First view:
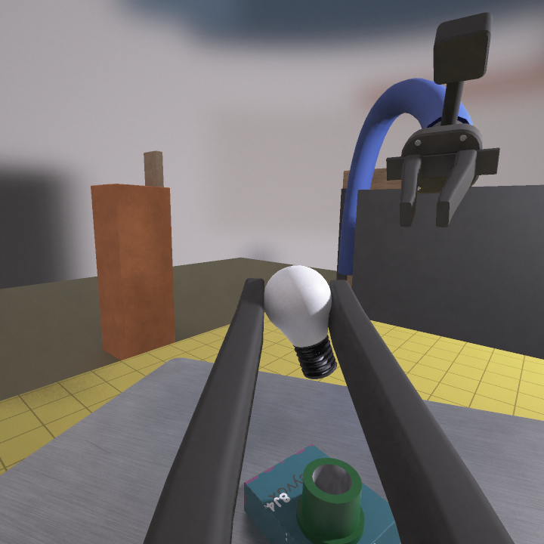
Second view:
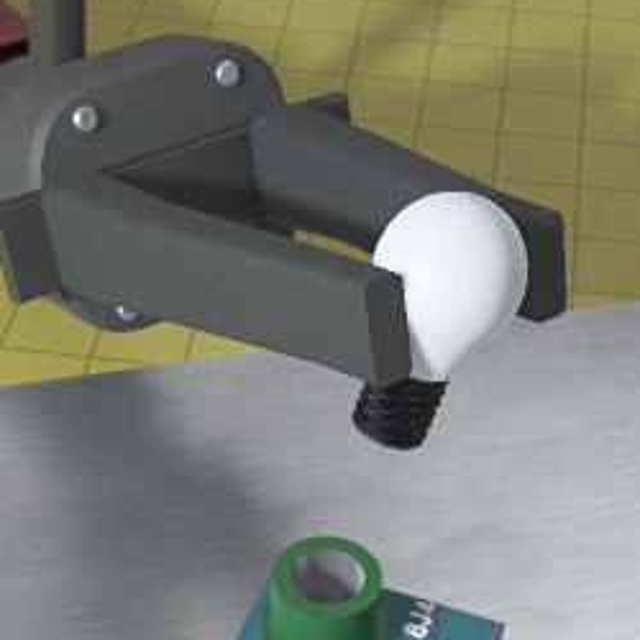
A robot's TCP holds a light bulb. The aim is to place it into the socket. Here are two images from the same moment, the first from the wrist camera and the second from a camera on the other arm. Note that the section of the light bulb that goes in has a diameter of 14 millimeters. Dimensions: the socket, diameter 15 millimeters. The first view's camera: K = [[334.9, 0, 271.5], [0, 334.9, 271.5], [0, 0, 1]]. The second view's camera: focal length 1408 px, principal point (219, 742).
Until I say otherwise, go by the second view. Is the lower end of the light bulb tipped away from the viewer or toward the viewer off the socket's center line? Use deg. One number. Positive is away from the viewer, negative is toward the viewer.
-14

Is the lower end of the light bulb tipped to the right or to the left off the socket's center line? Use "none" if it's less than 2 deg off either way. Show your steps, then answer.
Lower end at (387, 430)
30 mm back along its center line: (450, 272)
If it were straight, that would be at (404, 286)
The difference has a component of 45.5 px to the right
At about 6.25 px/mm, that's 45.5 / 6.25 = 7.3 mm
Its tail end leans asin(7.3 / 30) = 14° that way, so its lower end points to the left
So: Left

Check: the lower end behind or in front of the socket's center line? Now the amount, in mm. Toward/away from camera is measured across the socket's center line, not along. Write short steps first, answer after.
The second view: lower end at (387, 430), socket at (327, 576)
The first view: lower end at (320, 369), socket at (332, 478)
Let g be the gap along the axis, d the offset away from the second view's camera, and s the offset to the right in the second view
s ≈ 8.6 mm
In the second view it looks 26.3 mm out along the axis: 0.68 g + 0.74 d - 0.02 s = 26.3
In the first view it looks 35.2 mm out along the axis: 0.75 g - 0.6 d + 0.27 s = 35.2
Solving: g = 41.8 mm, d = -2.6 mm
So: In front, 2.6 mm

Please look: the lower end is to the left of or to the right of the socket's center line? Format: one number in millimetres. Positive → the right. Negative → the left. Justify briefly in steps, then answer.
Lower end at (387, 430), socket at (327, 576)
Gap along the axis ≈ 41.8 mm
Pushed straight in, it lands at (368, 588)
Its miss has a component of 42.7 px to the right
Scale that way ≈ 4.98 px/mm
Offset = 42.7 / 4.98 = 8.6 mm
So: 8.6
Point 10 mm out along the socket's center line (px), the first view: (333, 455)
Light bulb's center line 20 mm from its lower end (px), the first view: (304, 323)
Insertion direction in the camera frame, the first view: [-0.02, 0.98, 0.18]
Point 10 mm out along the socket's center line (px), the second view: (330, 541)
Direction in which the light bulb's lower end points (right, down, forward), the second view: [-0.26, 0.71, 0.65]
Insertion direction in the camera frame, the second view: [0.01, 0.58, 0.81]
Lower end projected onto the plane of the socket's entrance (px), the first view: (315, 464)
